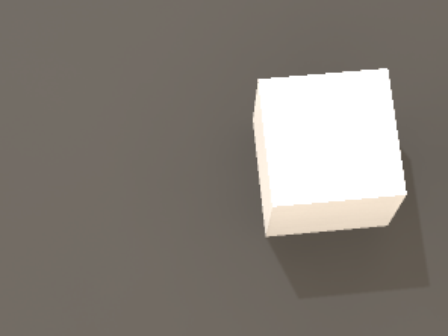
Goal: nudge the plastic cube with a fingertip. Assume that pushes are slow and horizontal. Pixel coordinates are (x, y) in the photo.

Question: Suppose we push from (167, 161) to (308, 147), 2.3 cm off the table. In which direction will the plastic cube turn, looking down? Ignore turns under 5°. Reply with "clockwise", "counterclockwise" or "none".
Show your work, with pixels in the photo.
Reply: In the photo, it goes mostly right.
The center of mass is at (324, 154). Projected to the push's height, it's at (328, 145).
The push's line passes through the center of mass.
Pushing right, through the center of mass, slides it with almost no turn.
Answer: none
